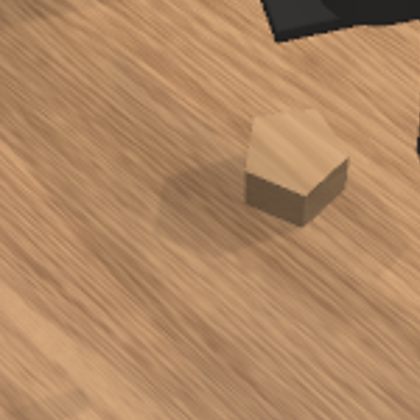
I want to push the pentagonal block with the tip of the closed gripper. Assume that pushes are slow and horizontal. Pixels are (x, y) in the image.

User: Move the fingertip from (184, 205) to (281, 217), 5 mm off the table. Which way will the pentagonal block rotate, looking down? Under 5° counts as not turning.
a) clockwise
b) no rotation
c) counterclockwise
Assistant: c
